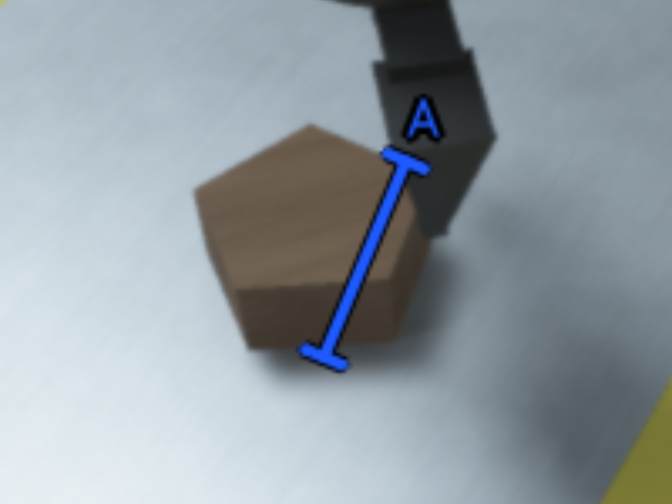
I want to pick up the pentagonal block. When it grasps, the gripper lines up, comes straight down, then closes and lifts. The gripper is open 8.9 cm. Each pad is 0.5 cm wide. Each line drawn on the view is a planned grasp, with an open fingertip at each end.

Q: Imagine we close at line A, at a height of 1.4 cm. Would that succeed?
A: Yes.
